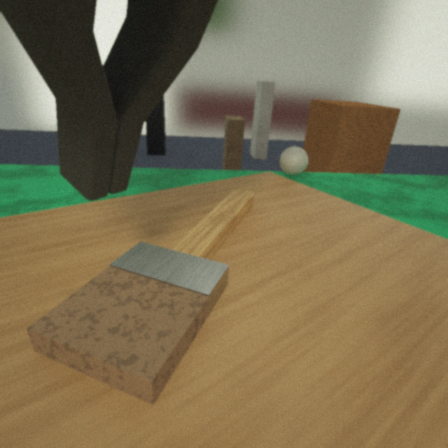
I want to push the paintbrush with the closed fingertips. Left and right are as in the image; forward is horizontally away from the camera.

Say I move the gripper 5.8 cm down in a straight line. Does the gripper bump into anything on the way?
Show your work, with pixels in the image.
Path of the gripper's tip: [94, 181] to [113, 315]
Height above the table: 6.7 cm to 1.0 cm
After 5.3 cm, a finger hits the paintbrush at [113, 329].
Answer: Yes.
